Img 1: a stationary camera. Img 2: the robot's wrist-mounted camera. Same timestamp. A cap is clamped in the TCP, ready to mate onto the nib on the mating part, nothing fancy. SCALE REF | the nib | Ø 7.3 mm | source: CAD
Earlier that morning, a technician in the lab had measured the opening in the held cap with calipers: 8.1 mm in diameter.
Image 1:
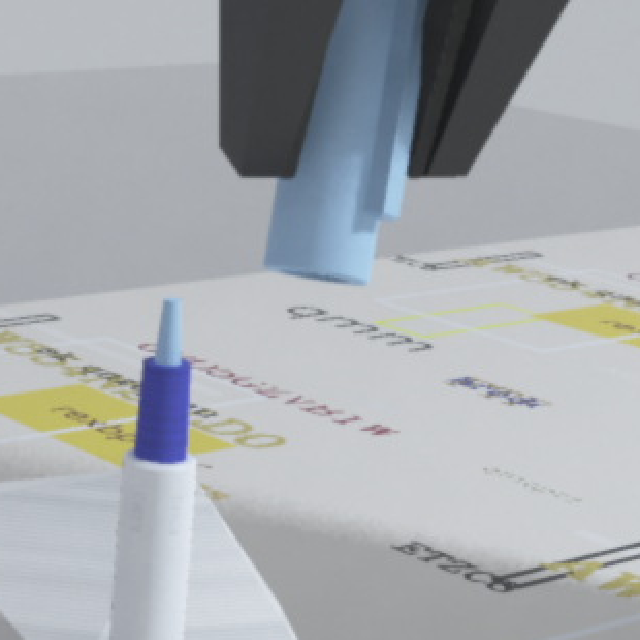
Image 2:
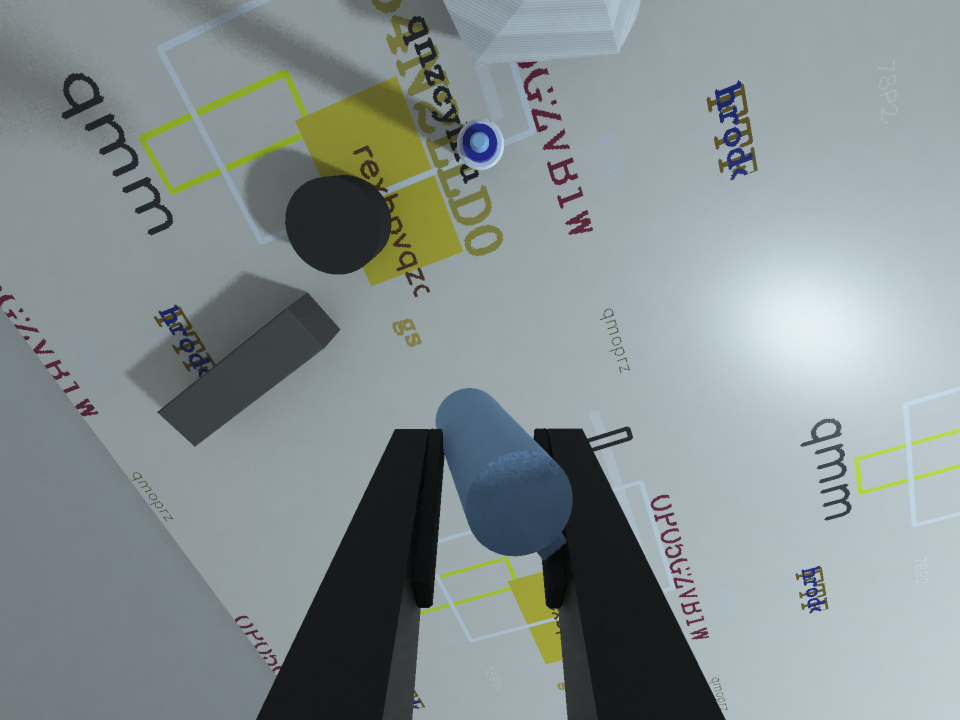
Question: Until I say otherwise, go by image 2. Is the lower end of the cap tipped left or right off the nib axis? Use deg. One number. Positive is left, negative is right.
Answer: 11
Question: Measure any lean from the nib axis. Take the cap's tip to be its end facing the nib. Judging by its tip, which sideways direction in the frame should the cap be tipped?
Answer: Right
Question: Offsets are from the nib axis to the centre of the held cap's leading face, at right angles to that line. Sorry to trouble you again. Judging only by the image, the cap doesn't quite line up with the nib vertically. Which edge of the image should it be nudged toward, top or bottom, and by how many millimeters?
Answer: Top, 46.7 mm
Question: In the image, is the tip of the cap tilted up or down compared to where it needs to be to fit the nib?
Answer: down
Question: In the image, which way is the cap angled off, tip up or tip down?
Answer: Tip down
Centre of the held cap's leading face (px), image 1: (315, 276)
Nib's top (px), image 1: (172, 299)
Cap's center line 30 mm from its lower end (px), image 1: (357, 18)
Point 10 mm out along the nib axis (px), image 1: (177, 226)
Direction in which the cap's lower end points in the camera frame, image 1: [-0.17, 0.98, -0.07]
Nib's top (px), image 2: (478, 140)
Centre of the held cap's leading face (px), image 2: (468, 420)
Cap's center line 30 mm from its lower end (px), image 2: (506, 482)
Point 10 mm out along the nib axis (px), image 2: (477, 138)
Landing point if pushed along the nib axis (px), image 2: (470, 386)
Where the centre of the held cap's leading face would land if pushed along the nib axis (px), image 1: (304, 399)
